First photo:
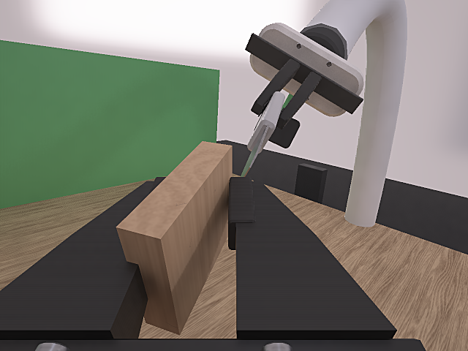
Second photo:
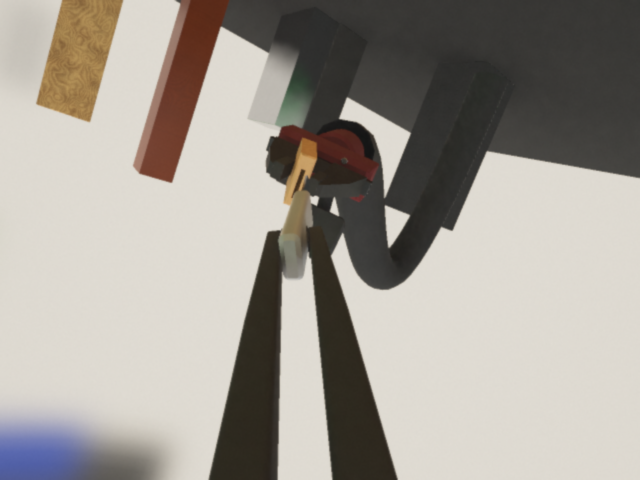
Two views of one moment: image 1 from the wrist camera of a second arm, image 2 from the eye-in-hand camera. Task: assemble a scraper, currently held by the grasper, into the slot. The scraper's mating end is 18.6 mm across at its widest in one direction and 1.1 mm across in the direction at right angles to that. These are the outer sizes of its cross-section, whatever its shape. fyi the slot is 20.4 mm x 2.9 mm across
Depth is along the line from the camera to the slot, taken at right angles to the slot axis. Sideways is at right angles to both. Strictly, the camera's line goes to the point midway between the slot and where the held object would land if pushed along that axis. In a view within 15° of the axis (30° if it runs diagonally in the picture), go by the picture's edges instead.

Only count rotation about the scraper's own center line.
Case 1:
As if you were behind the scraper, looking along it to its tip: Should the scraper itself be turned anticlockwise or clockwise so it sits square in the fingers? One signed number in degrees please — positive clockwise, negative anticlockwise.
0

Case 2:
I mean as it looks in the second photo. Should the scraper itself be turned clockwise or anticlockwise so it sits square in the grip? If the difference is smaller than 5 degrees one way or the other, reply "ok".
ok
